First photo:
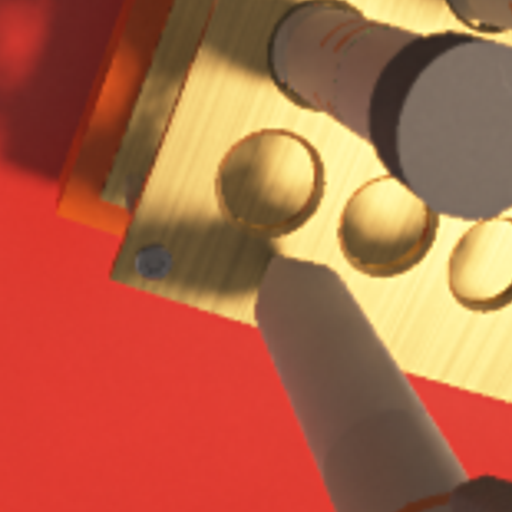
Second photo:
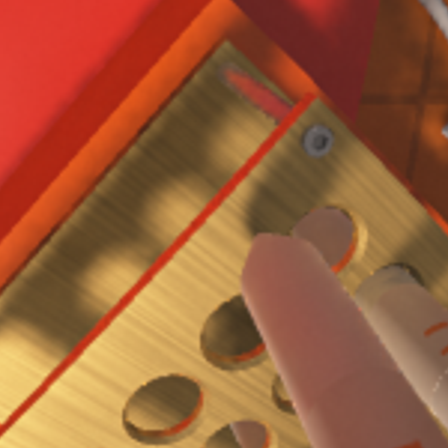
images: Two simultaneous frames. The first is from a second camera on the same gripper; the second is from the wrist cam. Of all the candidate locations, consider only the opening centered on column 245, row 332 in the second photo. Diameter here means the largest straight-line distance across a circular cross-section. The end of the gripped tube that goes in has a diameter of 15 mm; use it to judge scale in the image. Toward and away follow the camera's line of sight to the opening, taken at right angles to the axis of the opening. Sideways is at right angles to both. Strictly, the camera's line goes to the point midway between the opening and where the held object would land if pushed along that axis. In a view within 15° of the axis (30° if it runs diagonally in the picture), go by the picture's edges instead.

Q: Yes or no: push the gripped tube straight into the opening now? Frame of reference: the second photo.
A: No. Tilt the gripped tube's tail end 5° right and 4° away from the camera, pivoting on its leading end. Move the gripped tube 12.6 mm left and 15.2 mm away from the camera. Then guide it straight in.
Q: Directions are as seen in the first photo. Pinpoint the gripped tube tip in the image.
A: [279, 264]
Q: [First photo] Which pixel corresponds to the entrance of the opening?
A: [389, 227]
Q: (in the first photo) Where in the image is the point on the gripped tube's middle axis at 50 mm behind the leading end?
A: [381, 457]
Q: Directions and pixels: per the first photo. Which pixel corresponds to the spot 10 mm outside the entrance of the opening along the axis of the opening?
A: [410, 247]
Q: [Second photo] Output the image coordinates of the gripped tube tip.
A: [262, 241]
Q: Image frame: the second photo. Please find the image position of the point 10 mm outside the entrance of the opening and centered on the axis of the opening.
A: [264, 361]
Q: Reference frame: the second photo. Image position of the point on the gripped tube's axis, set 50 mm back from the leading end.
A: [360, 412]
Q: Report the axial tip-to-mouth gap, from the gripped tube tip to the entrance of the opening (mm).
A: 0.4 mm
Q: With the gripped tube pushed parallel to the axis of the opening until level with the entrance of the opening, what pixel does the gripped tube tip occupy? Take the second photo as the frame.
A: [261, 240]
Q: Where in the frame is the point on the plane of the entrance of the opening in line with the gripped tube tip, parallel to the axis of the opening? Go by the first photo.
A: [279, 264]
